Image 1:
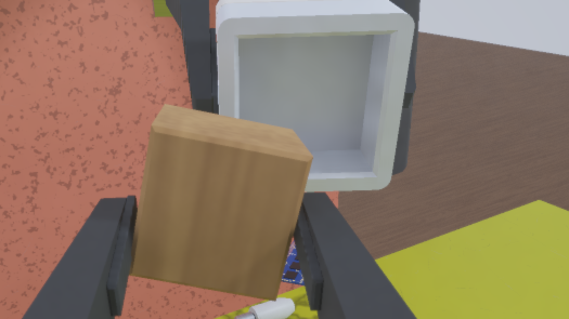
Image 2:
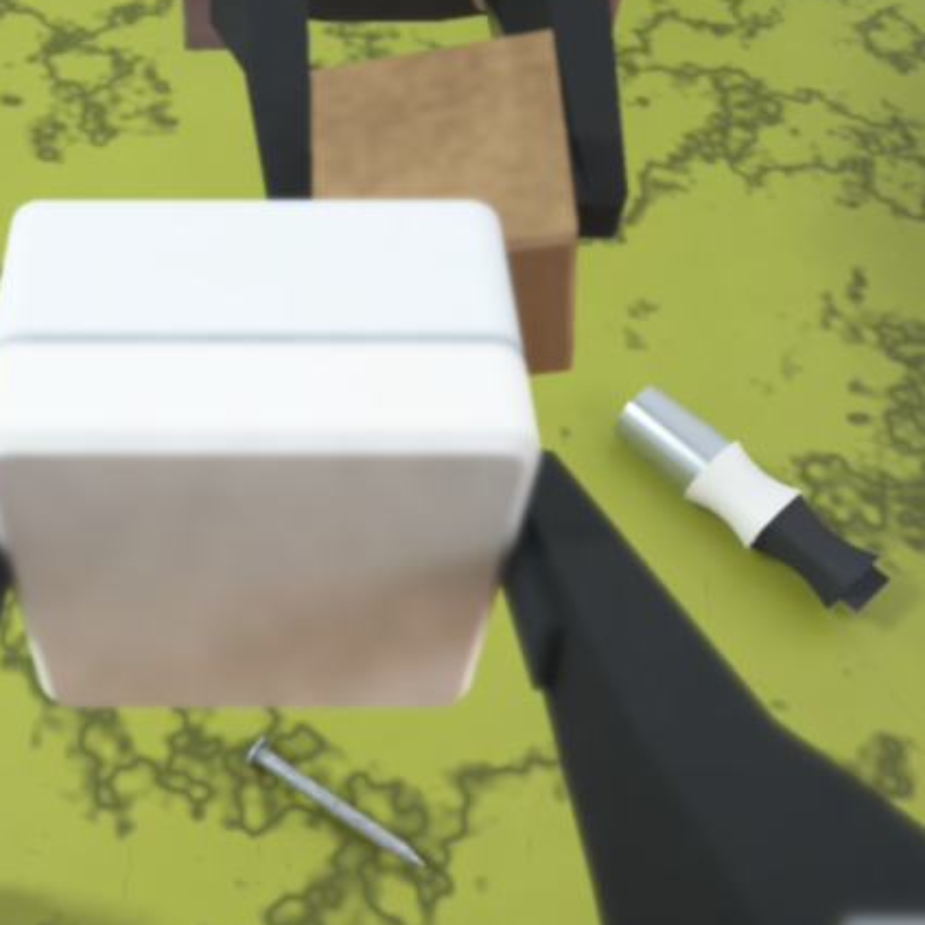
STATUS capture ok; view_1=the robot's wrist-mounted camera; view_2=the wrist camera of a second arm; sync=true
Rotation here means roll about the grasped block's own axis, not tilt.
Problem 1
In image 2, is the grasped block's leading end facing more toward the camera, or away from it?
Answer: Toward
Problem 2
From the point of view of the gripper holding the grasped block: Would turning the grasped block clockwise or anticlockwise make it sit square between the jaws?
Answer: Anticlockwise
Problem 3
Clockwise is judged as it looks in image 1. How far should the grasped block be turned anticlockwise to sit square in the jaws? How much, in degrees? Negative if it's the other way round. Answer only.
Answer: +13
